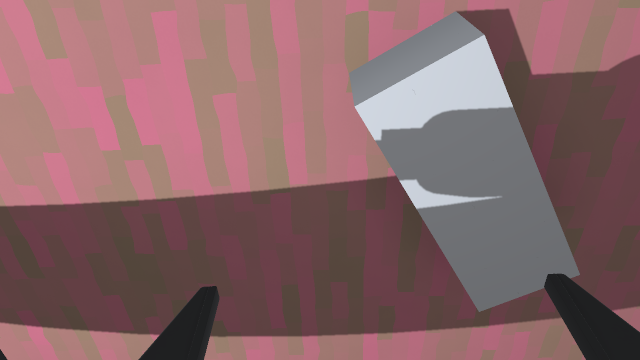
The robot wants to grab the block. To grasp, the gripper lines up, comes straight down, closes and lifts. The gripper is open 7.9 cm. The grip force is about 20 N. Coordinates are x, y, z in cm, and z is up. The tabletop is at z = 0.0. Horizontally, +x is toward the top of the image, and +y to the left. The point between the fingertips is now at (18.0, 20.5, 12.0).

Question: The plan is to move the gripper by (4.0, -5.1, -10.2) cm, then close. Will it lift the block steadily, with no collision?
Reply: No

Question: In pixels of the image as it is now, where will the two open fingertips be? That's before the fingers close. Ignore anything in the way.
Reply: (388, 24) and (592, 13)

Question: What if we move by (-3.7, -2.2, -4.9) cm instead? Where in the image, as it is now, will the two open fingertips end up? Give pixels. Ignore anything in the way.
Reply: (311, 264) and (519, 256)

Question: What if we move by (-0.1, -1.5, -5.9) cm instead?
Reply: (292, 170) and (514, 160)

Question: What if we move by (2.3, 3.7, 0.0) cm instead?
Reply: (36, 215) and (401, 199)

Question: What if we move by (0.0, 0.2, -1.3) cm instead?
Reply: (222, 256) and (518, 244)
